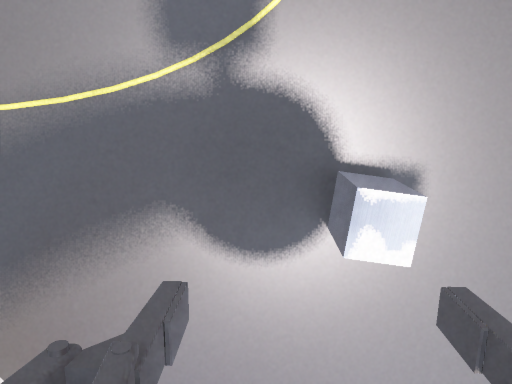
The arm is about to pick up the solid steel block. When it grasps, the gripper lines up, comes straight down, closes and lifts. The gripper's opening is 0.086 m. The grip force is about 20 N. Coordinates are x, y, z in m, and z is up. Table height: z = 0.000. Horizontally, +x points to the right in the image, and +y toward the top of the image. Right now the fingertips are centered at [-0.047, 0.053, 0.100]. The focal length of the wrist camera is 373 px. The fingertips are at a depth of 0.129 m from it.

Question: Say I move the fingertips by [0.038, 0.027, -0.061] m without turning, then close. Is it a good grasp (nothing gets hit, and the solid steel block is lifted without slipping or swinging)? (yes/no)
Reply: yes
